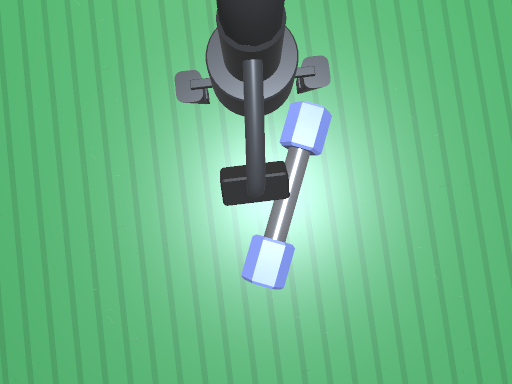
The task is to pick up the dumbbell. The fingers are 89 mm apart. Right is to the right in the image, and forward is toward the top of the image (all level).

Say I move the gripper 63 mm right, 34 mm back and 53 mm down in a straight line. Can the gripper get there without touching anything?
No.
